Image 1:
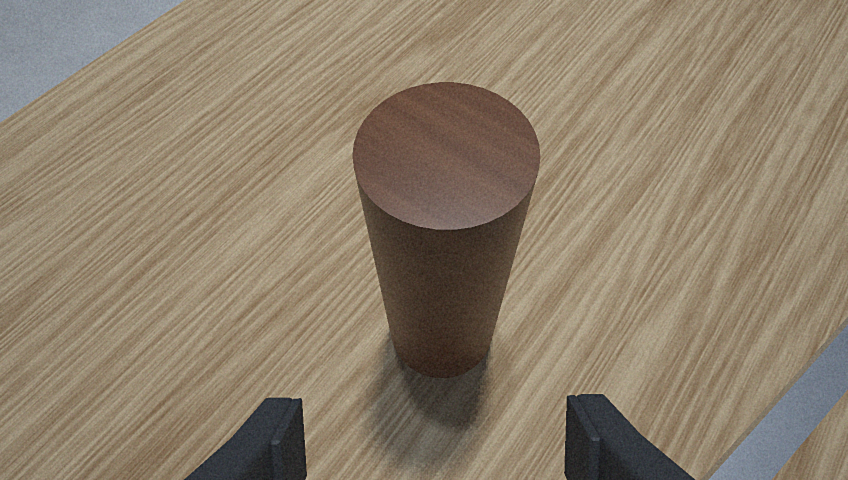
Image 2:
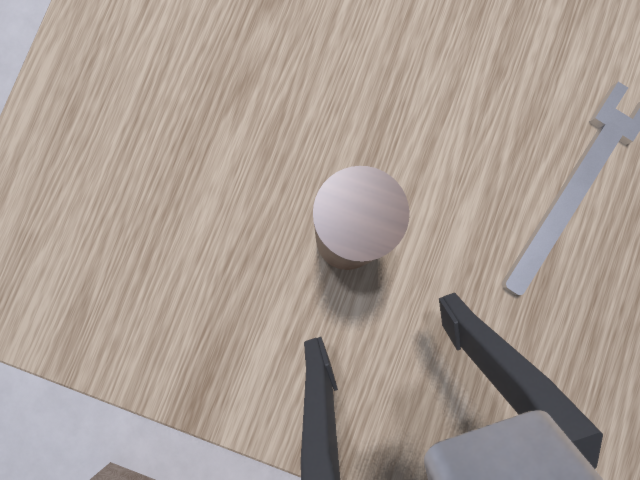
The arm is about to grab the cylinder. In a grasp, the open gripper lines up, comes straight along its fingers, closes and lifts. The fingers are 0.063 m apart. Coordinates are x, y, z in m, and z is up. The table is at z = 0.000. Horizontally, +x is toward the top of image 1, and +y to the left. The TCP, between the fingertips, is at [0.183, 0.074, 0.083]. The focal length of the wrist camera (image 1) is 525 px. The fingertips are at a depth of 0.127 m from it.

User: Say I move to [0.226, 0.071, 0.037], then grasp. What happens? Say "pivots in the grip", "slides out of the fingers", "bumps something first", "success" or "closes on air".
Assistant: success
